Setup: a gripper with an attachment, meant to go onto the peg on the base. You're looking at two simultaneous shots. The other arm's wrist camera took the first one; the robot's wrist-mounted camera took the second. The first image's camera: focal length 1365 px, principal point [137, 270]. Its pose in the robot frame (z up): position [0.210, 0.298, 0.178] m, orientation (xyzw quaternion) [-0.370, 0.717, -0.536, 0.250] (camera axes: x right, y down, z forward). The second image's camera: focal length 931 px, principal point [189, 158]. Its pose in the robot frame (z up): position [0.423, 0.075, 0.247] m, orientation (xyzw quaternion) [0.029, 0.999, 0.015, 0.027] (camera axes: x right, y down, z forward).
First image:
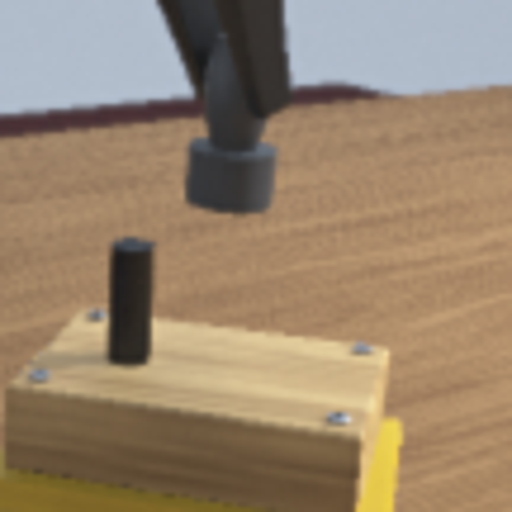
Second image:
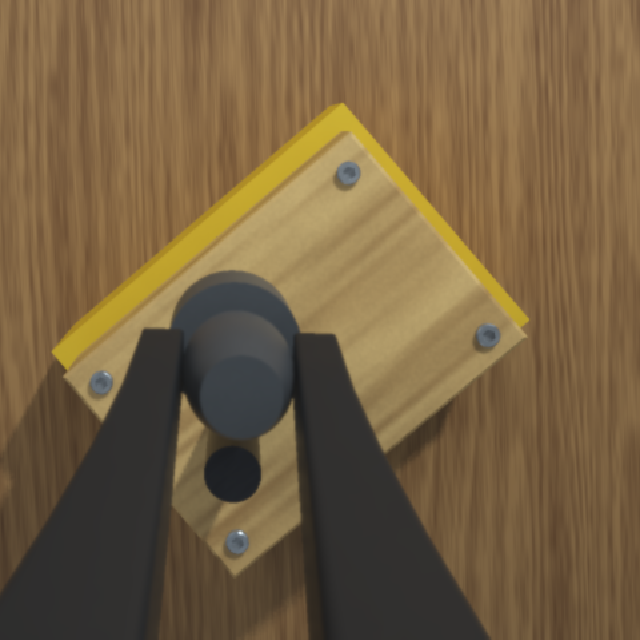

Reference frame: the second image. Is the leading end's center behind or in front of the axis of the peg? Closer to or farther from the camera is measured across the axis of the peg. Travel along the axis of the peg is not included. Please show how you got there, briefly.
The second image: leading end at [232, 331], peg at [232, 474]
The first image: leading end at [228, 202], peg at [132, 244]
Let g be the gap along the axis, d the offset away from the second image's camera, and s the offset to the right in the second image
s ≈ -0.6 mm
In the second image it looks -20.9 mm out along the axis: 0.35 g + 0.94 d + 0.01 s = -20.9
In the first image it looks 10.0 mm out along the axis: 0.96 g - 0.15 d - 0.24 s = 10.0
Solving: g = 6.4 mm, d = -24.6 mm
Answer: In front

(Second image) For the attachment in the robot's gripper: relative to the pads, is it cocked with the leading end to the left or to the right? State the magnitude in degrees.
2° left

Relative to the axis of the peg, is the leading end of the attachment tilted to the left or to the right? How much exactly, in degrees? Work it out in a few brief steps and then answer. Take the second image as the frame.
Leading end at [232, 331]
30 mm back along its center line: [239, 382]
If it were straight, that would be at [230, 384]
The difference has a component of 9.2 px to the right
At about 8.15 px/mm, that's 9.2 / 8.15 = 1.1 mm
Its rear end leans asin(1.1 / 30) = 2° that way, so its leading end points to the left
Answer: 2° left

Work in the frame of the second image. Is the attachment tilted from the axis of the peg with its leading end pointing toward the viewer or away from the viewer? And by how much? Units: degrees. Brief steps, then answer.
Leading end at [232, 331]
30 mm back along its center line: [239, 382]
If it were straight, that would be at [230, 384]
The difference has a component of 2.5 px toward the viewer
At about 8.08 px/mm, that's 2.5 / 8.08 = 0.3 mm
Its rear end leans asin(0.3 / 30) = 1° that way, so its leading end points away from the viewer
Answer: 1° away
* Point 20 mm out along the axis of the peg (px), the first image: [136, 150]
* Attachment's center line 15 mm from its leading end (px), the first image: [234, 134]
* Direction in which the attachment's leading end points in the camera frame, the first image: [-0.07, 0.94, 0.33]
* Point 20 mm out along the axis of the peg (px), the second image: [231, 526]
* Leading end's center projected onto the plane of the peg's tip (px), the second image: [232, 323]
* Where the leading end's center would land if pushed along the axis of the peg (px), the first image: [226, 229]
